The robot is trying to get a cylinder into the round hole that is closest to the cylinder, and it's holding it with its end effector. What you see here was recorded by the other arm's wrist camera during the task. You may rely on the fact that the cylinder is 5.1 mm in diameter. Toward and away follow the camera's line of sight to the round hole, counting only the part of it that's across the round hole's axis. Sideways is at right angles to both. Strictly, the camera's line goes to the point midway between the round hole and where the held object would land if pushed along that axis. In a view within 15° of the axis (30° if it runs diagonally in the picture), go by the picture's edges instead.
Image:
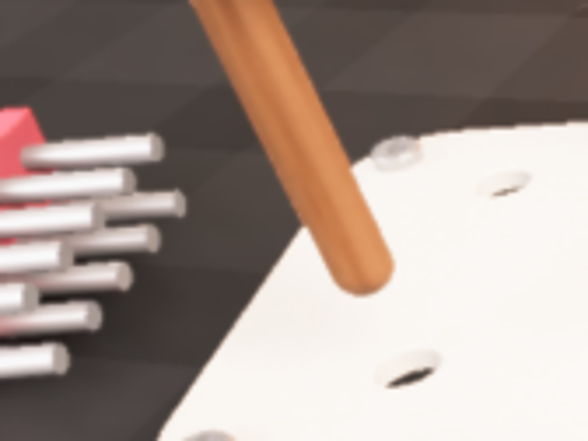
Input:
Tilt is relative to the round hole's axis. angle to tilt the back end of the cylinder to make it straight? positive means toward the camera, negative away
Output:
+9°
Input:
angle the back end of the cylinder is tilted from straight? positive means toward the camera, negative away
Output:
-9°
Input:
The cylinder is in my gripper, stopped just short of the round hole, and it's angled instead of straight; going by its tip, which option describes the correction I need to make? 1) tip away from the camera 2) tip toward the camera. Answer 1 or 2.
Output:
1
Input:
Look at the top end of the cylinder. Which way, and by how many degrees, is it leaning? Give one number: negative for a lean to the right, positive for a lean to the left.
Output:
+6°
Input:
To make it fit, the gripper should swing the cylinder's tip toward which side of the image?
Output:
Left
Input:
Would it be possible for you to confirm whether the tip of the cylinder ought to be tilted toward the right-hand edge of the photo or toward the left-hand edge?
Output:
It ought to be tilted toward the left-hand edge.
